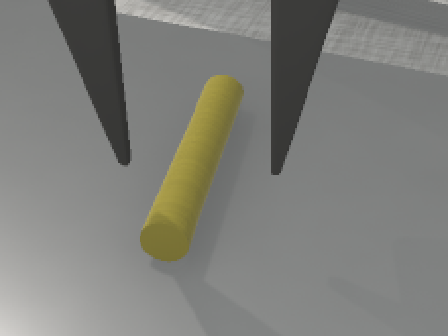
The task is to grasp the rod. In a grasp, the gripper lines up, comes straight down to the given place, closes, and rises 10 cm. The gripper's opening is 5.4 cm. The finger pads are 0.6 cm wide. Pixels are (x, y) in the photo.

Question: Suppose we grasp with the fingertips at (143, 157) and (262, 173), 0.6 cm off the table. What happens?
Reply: It's held firmly, and lifts cleanly.
